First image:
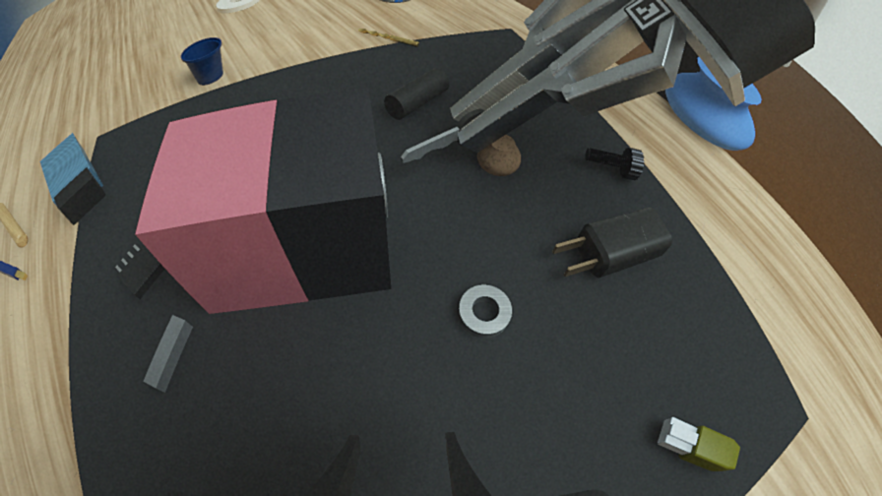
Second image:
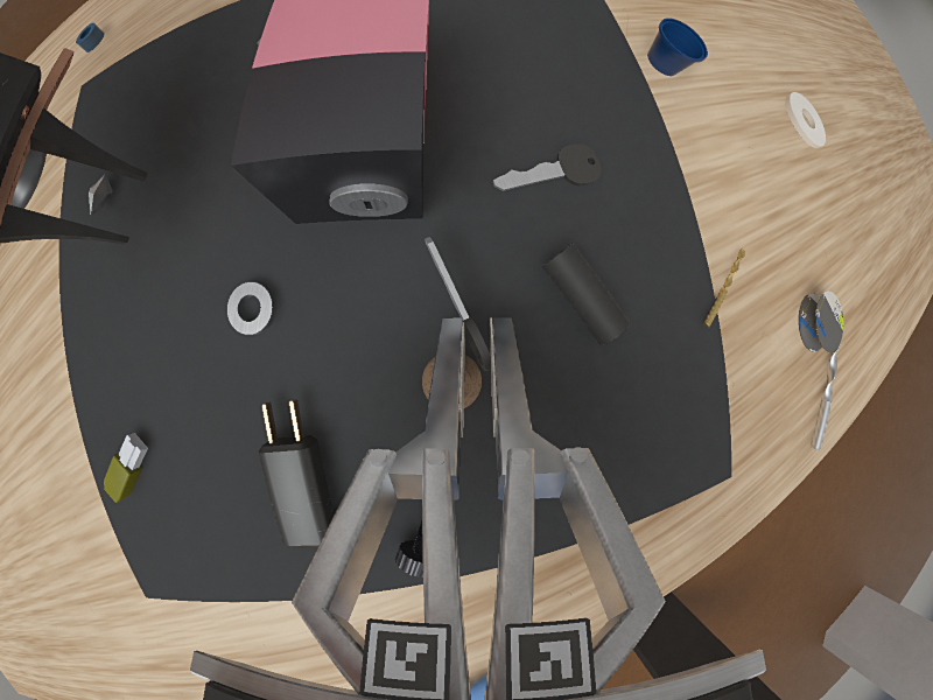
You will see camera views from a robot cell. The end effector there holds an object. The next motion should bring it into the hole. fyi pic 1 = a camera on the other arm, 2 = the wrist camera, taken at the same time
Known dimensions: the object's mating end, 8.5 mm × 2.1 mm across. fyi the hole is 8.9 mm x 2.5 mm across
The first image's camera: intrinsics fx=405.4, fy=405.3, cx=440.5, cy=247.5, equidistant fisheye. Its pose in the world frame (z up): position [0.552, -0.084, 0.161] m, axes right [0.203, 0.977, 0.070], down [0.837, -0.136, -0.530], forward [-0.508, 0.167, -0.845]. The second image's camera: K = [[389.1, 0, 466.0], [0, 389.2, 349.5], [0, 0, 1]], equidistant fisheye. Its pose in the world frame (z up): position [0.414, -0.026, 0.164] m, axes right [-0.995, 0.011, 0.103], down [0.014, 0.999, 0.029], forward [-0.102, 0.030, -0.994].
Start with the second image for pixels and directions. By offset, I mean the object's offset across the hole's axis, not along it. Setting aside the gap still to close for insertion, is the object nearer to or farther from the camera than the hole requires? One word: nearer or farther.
farther
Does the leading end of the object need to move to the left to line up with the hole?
Yes
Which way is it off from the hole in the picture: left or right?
Right
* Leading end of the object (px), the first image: [402, 160]
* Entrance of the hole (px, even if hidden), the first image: [383, 185]
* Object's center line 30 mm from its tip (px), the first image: [450, 137]
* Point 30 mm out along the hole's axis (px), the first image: [450, 177]
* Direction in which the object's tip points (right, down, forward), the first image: [-0.81, 0.48, -0.34]
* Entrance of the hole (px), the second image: [368, 205]
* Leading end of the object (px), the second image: [427, 238]
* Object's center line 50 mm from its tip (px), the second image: [483, 357]
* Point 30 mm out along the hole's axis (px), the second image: [366, 285]
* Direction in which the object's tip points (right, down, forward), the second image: [-0.42, -0.90, -0.05]
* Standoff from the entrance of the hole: 11 mm
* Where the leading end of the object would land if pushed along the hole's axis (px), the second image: [427, 210]
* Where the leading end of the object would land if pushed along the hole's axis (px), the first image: [379, 162]
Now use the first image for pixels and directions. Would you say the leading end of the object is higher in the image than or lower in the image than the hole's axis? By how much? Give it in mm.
Higher, 11 mm
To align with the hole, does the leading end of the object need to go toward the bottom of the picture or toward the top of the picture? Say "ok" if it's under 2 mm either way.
Down
